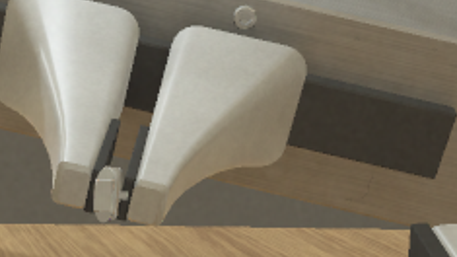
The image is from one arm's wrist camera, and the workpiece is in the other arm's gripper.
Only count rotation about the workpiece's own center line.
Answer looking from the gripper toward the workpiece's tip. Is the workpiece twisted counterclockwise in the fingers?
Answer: No
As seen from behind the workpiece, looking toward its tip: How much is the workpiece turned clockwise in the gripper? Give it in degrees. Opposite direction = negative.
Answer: 10
